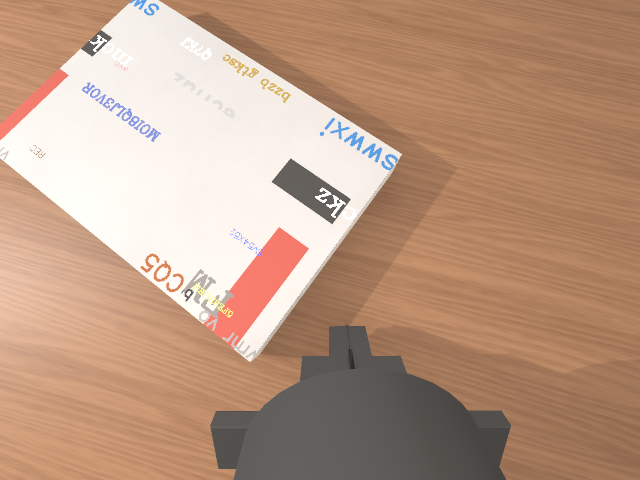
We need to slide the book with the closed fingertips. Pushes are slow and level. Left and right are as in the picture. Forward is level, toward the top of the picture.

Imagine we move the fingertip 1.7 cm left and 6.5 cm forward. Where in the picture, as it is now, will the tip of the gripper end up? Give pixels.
(312, 213)

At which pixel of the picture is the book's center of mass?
(196, 157)

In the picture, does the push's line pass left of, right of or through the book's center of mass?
Right of it

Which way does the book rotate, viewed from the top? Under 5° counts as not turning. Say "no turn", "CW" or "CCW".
CCW

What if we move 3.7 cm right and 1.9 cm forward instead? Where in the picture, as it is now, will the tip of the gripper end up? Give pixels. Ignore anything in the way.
(421, 302)

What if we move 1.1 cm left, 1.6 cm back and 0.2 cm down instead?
(323, 379)

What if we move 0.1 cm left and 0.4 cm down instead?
(344, 342)

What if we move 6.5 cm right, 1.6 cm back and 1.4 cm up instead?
(507, 388)
